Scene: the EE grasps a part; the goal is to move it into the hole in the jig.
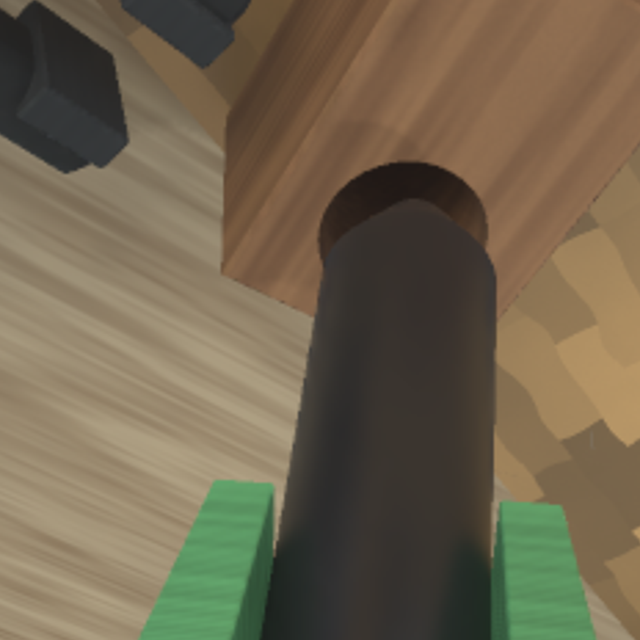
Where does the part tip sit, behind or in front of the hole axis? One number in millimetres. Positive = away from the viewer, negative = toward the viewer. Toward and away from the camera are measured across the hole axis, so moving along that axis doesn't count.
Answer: -7.7
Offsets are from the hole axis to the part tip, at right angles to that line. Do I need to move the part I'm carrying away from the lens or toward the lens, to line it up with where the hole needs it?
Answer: I need to move it away from the lens.
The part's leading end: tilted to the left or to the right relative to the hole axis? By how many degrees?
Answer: 9 degrees right
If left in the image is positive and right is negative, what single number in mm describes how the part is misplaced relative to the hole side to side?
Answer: -1.9 mm
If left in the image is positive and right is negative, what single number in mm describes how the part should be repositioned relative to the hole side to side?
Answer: +1.9 mm
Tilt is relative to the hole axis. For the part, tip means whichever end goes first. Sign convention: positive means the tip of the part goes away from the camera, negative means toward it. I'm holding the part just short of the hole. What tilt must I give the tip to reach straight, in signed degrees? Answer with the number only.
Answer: 3
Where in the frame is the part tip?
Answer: [414, 226]
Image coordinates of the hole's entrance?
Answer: [403, 239]
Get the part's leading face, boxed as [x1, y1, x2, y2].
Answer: [382, 198, 446, 252]
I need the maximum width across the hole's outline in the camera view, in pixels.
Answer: 171
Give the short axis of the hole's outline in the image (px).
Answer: 147
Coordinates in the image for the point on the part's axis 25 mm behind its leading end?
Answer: [403, 340]
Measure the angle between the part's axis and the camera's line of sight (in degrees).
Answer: 35
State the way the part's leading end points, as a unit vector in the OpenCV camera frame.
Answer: [0.10, -0.73, 0.67]
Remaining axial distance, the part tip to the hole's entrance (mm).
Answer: 9.6 mm
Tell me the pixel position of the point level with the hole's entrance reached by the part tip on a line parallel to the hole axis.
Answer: [408, 191]
